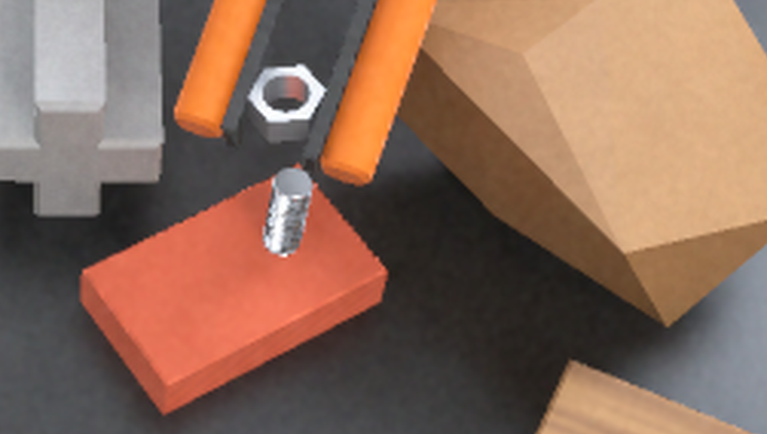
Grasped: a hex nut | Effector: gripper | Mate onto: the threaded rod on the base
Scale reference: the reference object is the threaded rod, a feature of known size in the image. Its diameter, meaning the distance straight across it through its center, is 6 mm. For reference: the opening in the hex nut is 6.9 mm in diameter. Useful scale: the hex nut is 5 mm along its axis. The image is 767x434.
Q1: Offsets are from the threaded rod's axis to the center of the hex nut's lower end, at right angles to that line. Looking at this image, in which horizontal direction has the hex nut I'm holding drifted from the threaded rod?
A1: To the left.

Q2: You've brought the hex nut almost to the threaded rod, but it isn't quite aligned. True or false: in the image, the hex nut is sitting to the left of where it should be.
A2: True

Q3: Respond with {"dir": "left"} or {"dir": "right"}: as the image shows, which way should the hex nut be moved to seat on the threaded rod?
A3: {"dir": "right"}

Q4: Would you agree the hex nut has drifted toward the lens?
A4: No

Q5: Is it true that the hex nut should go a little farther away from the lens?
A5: No

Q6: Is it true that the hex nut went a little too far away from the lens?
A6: Yes
